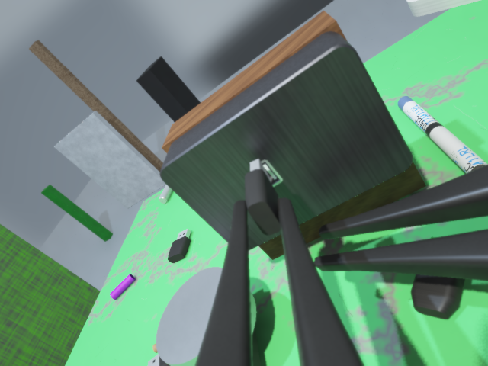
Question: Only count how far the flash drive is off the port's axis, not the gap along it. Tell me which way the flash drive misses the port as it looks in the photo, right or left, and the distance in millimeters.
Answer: Left, 3.5 millimeters
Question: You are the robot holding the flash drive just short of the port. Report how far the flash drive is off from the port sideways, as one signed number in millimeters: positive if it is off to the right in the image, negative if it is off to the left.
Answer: -3.5 mm
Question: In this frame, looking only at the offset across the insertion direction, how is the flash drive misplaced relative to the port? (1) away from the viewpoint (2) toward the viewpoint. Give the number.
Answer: 2
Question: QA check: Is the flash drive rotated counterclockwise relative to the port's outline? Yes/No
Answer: No
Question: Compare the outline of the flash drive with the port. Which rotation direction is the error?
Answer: Clockwise
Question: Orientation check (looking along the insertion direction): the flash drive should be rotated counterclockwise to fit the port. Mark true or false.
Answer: True
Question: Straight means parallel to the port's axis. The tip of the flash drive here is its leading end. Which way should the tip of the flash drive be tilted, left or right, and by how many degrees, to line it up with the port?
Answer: Right, 2 degrees
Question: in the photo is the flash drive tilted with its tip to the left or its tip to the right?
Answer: left
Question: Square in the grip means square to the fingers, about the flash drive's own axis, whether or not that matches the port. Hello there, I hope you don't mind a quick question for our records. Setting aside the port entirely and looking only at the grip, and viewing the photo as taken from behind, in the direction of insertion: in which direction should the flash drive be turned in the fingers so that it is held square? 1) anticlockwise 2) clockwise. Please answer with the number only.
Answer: 2
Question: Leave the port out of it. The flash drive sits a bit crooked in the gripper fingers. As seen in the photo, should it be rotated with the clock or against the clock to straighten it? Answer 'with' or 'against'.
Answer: with
